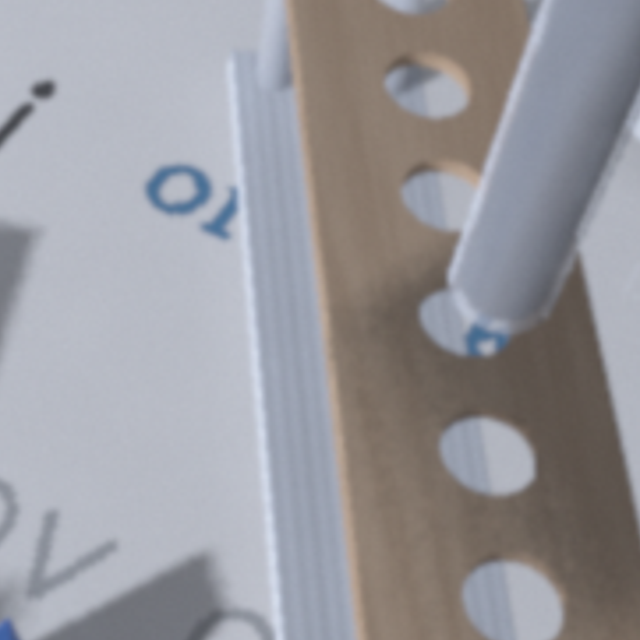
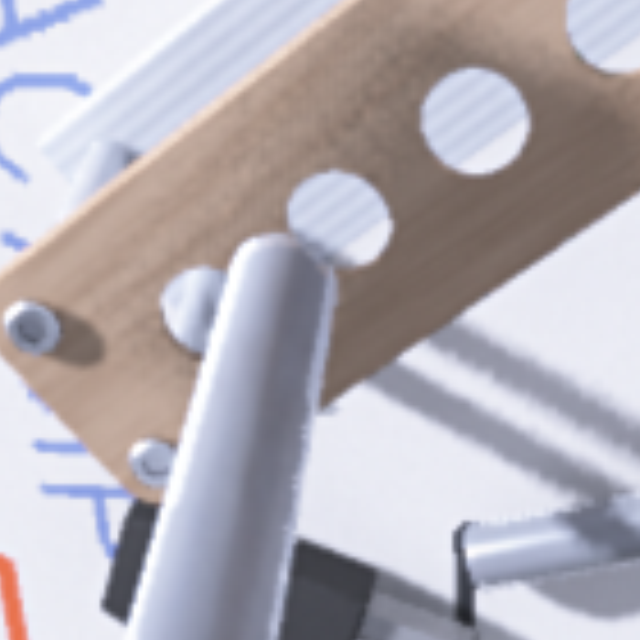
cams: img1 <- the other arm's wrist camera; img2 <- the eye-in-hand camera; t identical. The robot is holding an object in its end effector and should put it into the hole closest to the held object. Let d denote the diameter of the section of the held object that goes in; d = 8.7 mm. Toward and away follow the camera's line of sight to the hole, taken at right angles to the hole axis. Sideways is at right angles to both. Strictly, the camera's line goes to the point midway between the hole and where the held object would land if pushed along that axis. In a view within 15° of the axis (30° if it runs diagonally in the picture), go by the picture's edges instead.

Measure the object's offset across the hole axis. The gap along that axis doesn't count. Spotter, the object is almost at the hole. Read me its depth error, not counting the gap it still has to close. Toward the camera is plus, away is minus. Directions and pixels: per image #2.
+3.6 mm

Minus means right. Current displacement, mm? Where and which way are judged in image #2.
3.5 mm

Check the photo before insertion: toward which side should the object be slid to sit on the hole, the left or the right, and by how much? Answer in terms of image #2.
The right, 3.5 mm

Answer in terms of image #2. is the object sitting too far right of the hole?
no
